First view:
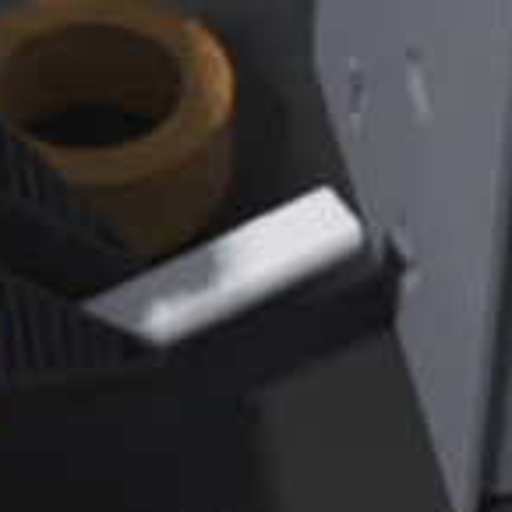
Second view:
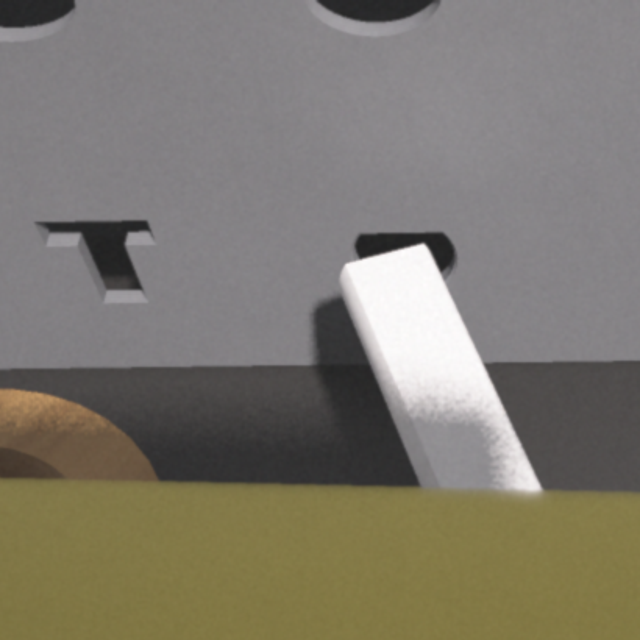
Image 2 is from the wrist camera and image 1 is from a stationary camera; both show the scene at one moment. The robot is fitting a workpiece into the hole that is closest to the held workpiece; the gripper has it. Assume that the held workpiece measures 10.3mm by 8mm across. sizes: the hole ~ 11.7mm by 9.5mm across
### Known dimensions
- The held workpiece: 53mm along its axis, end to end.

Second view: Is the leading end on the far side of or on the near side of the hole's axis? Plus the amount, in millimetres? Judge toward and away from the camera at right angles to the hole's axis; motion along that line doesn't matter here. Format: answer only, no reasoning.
near side, 6.8 mm
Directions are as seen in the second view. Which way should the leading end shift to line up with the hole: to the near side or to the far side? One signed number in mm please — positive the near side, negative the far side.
-6.8
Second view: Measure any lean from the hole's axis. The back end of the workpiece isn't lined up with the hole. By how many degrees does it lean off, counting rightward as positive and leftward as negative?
+21.7°
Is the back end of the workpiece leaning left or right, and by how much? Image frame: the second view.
Right, 21.7°
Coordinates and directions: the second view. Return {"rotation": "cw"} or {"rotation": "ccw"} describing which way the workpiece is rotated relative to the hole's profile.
{"rotation": "cw"}
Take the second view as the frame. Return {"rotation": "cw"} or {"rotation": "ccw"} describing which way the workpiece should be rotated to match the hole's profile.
{"rotation": "ccw"}
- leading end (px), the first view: (342, 219)
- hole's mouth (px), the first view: (406, 251)
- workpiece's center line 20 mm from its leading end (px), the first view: (224, 277)
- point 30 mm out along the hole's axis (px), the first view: (202, 273)
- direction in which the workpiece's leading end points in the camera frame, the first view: [0.88, -0.37, 0.29]
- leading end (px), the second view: (386, 274)
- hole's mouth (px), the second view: (404, 259)
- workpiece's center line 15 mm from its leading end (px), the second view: (434, 383)
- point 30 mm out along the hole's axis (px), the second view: (391, 472)
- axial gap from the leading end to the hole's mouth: 9.5 mm
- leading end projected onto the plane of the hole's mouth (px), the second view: (390, 211)
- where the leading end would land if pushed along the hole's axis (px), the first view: (407, 212)
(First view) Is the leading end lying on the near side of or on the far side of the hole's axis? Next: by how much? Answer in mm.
near side, 4.5 mm
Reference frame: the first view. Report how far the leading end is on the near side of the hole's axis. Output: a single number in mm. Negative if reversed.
4.5
